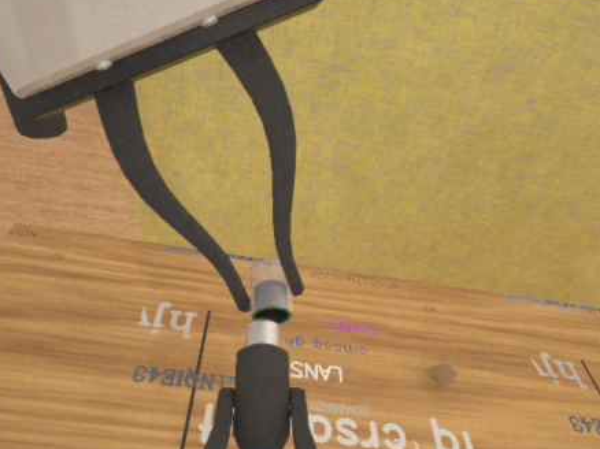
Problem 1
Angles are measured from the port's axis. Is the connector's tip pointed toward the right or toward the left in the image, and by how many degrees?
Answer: Toward the right, 2°

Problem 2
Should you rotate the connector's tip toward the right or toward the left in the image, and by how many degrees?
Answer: Toward the left, 2°

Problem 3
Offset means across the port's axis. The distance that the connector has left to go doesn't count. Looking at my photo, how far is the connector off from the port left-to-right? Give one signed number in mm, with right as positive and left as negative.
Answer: -3.9 mm
